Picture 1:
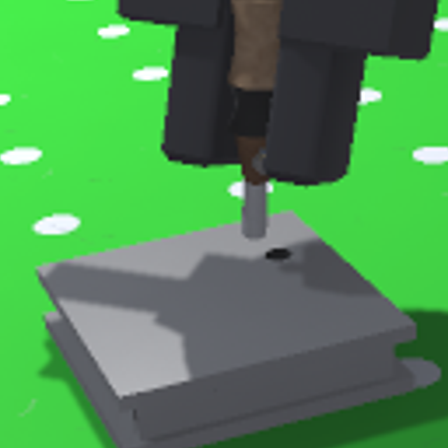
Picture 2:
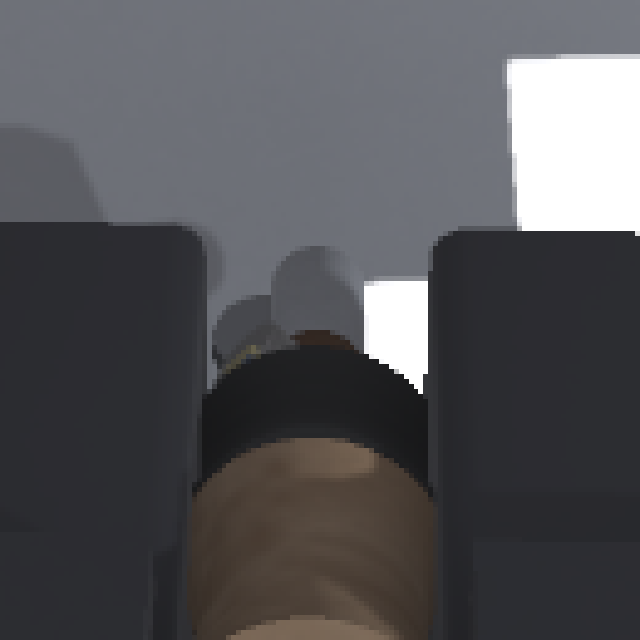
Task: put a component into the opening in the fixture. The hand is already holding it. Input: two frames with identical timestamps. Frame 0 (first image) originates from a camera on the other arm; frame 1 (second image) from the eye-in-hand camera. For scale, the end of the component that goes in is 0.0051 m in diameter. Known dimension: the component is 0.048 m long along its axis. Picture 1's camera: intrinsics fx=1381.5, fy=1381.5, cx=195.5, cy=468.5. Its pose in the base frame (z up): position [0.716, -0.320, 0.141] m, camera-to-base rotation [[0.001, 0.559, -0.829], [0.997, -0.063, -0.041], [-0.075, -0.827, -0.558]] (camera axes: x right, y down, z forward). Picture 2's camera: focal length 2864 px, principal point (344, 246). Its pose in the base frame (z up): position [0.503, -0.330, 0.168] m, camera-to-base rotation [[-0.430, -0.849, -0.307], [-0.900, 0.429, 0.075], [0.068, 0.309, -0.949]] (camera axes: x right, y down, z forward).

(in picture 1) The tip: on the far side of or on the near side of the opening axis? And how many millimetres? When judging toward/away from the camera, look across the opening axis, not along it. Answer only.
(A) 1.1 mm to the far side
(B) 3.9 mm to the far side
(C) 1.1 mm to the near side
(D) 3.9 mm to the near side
D
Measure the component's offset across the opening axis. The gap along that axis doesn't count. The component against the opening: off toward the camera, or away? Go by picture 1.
toward the camera
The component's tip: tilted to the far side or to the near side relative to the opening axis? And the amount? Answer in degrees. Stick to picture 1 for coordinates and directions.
near side, 1°
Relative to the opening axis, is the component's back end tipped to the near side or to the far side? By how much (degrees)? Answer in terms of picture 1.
far side, 1°
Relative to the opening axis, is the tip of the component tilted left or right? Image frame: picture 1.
left
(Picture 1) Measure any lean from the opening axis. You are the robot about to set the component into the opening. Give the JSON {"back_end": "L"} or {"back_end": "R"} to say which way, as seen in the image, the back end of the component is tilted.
{"back_end": "R"}
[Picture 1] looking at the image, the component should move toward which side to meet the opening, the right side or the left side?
the right side
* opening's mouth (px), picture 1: (278, 254)
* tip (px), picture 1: (254, 234)
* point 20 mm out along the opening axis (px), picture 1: (274, 163)
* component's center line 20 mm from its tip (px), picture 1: (257, 140)
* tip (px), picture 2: (317, 288)
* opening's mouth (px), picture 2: (261, 344)
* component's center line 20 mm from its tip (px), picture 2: (314, 446)
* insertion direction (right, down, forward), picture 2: [-0.07, -0.31, 0.95]
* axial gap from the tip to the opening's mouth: 6.6 mm
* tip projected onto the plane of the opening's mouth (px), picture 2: (310, 251)
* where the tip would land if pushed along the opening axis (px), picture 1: (255, 263)
